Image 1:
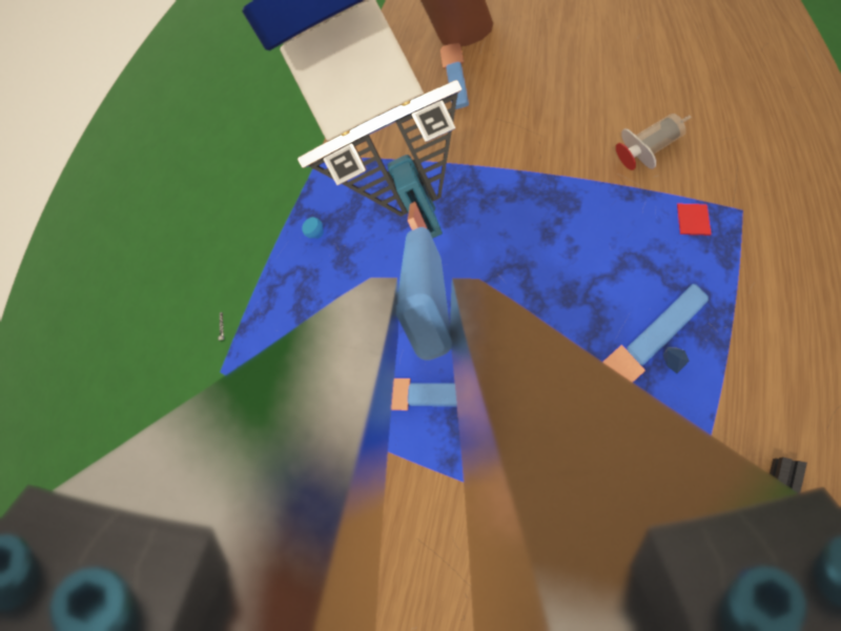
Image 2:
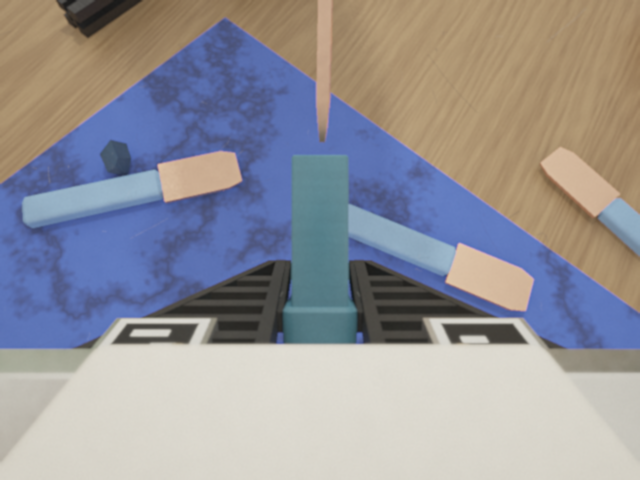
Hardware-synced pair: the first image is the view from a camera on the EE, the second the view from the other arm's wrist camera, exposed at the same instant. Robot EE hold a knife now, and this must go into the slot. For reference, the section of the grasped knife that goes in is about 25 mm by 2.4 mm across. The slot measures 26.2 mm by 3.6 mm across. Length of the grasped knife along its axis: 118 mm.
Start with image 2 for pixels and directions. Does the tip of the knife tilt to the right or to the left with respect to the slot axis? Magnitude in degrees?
1 degree left
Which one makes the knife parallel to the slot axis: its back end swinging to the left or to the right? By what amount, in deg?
1 degree left
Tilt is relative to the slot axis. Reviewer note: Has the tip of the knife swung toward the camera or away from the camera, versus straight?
The tip has swung 19° away from the camera.
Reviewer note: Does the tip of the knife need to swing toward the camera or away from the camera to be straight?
The tip needs to swing 19° toward the camera.
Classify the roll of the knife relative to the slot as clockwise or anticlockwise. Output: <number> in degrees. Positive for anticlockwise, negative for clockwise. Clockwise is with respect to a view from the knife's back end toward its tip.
-2
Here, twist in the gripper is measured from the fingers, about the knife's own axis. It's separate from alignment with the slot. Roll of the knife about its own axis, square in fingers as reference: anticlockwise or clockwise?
anticlockwise
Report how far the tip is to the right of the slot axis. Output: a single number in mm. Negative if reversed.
0.7
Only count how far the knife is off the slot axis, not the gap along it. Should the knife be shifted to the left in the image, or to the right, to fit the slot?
It should be shifted to the left.
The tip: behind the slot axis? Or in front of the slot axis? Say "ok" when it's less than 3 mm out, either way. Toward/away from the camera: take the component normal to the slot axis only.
ok
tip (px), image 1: (423, 223)
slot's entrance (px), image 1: (420, 213)
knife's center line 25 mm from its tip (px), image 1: (423, 236)
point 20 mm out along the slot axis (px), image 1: (427, 232)
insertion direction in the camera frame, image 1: [-0.15, -0.63, 0.76]
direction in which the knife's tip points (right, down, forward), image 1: [0.00, -0.40, 0.92]
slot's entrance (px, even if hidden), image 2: (320, 168)
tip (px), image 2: (323, 137)
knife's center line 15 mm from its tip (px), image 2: (324, 65)
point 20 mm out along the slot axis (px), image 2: (320, 76)
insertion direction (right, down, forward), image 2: [0.00, 1.00, 0.01]
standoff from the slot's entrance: 7.2 mm
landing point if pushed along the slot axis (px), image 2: (323, 169)
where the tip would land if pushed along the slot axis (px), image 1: (421, 217)
